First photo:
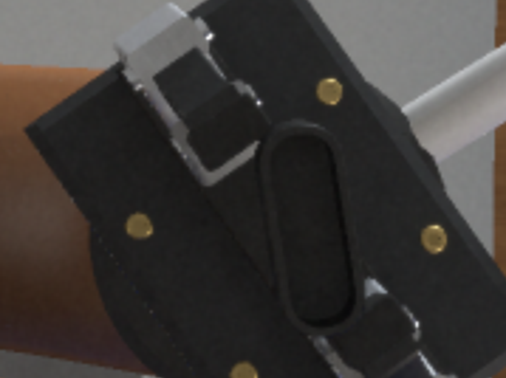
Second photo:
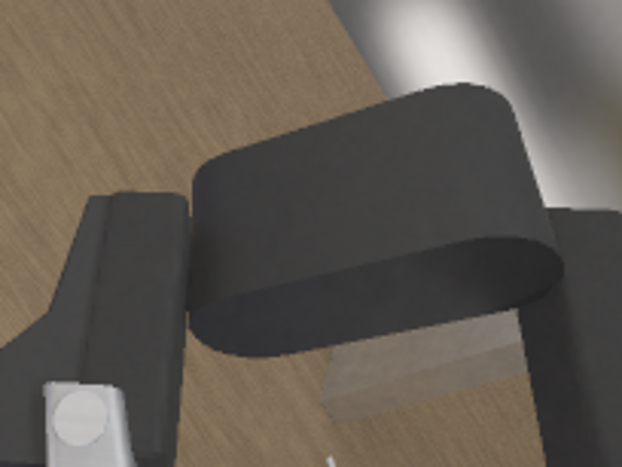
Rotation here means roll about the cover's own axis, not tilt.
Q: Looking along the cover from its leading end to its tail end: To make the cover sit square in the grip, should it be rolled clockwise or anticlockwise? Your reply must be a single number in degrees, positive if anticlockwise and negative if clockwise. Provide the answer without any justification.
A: 26
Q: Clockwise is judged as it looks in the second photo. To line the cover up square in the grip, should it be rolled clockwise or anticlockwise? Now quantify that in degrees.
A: Clockwise, 26°
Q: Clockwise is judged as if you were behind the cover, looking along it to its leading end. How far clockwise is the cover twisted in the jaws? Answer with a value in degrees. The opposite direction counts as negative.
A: -26
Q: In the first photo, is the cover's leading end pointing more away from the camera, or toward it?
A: Toward
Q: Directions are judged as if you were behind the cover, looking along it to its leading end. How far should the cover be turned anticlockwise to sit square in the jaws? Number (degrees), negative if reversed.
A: -26
